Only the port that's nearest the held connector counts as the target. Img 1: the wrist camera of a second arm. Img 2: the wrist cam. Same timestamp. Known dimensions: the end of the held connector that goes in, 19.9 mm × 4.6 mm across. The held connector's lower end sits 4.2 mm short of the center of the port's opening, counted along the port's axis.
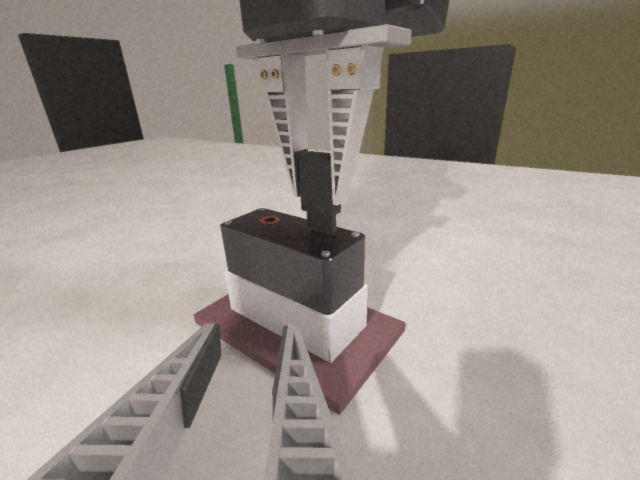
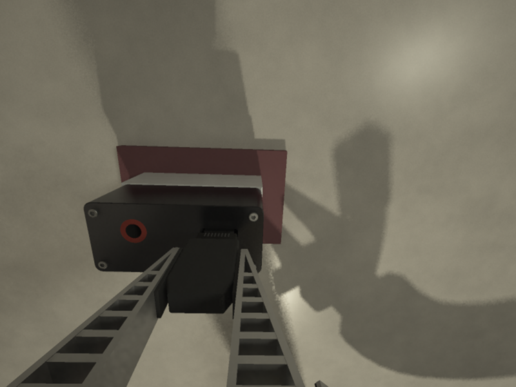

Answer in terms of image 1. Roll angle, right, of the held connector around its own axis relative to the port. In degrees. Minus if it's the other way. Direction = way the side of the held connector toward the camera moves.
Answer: 0
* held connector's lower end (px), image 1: (321, 228)
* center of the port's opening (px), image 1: (321, 234)
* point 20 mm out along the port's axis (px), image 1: (320, 203)
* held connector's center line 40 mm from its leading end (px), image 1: (319, 162)
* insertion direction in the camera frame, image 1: [0.03, 0.90, 0.43]
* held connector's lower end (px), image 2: (217, 236)
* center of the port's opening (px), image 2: (218, 233)
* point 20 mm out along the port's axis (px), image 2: (212, 253)
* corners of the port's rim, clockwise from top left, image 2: (199, 228), (238, 229), (237, 237), (199, 237)
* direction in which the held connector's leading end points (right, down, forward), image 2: [-0.01, -0.29, 0.96]
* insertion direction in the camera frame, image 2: [-0.01, -0.29, 0.96]
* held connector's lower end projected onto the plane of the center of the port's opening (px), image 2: (218, 233)
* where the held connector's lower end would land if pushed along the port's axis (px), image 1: (321, 234)

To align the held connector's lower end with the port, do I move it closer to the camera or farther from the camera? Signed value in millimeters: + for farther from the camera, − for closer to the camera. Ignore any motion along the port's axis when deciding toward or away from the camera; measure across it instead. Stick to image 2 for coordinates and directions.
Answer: 0
